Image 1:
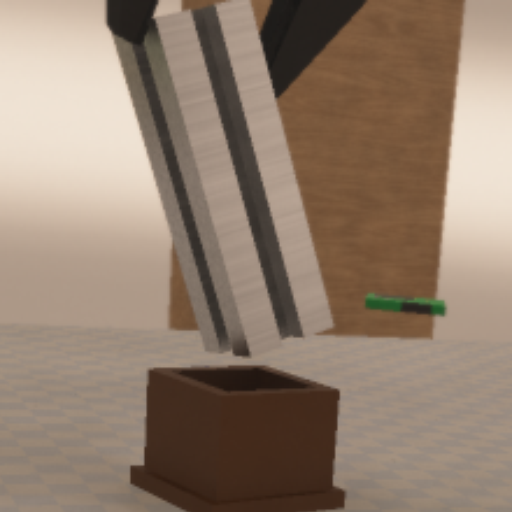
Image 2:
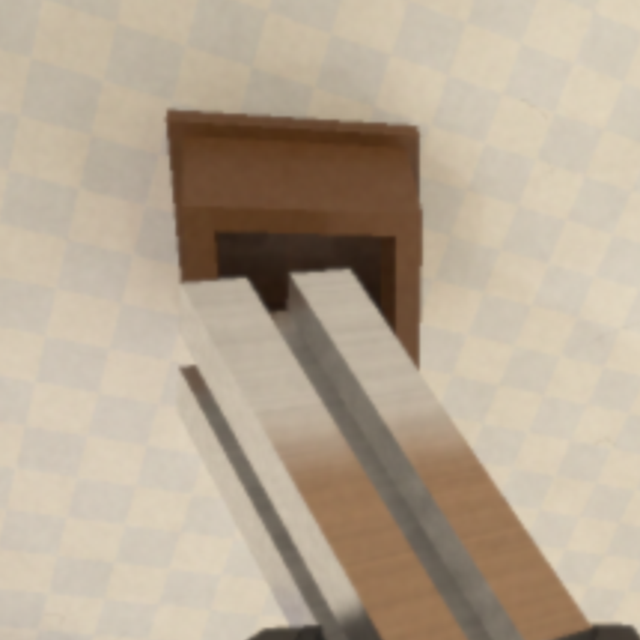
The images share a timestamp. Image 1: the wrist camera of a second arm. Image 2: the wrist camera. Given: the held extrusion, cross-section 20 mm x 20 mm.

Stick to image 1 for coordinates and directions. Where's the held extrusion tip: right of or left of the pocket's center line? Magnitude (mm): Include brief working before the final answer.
Tip at (269, 339), pocket at (243, 379)
Gap along the axis ≈ 8.1 mm
Pushed straight in, it lands at (266, 378)
Its miss has a component of 23.0 px right
Scale that way ≈ 4.9 px/mm
Offset = 23.0 / 4.9 = 4.7 mm
Final answer: Right, 4.7 mm

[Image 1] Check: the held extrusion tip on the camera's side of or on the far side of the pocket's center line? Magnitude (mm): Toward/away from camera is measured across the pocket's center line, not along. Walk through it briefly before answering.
Image 1: tip at (269, 339), pocket at (243, 379)
Image 2: tip at (263, 340), pocket at (310, 306)
Let g be the gap along the axis, d the offset away from image 1's camera, and s the offset to the right in image 1
s ≈ 4.7 mm
In image 1 it looks 8.6 mm out along the axis: 0.98 g + 0.18 d = 8.6
In image 2 it looks -5.9 mm across the axis (right is positive): -0.62 d - 0.79 s = -5.9
Solving: g = 8.1 mm, d = 3.5 mm
Final answer: Far side, 3.5 mm

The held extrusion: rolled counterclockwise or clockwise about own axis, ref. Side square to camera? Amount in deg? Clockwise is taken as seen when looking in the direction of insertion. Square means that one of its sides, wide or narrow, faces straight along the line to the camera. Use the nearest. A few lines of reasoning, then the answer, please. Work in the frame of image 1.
Across its tip, its midline runs from (227, 354) to (309, 324)
Square to the camera, that would run from (222, 351) to (316, 327)
So it's rolled about 27° counterclockwise
Final answer: Counterclockwise, 27°

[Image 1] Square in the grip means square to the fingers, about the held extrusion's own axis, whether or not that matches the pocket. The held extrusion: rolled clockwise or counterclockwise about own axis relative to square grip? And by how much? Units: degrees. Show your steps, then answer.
Across its tip, its midline runs from (227, 354) to (309, 324)
Square in the fingers, that would run from (236, 354) to (300, 324)
So it's rolled about 17° clockwise
Final answer: Clockwise, 17°

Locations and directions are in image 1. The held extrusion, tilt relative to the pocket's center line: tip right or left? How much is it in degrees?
Right, 19°

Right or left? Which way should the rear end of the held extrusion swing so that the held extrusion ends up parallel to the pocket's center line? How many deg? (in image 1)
Right, 19°

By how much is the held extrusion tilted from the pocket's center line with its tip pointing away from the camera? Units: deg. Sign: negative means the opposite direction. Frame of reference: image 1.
3

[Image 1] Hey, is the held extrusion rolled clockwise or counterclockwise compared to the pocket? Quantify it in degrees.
Clockwise, 4°
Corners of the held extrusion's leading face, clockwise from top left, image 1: (205, 351), (285, 322), (334, 326), (251, 357)
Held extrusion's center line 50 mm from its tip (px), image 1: (200, 90)
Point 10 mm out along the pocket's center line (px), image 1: (246, 330)
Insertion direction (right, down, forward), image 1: [-0.10, 0.95, 0.28]
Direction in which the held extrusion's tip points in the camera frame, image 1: [0.21, 0.91, 0.37]
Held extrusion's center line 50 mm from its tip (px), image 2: (430, 619)
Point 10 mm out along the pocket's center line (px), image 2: (314, 346)
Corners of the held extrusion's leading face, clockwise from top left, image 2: (180, 283), (349, 269), (335, 389), (177, 412)
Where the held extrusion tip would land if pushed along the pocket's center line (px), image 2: (261, 308)
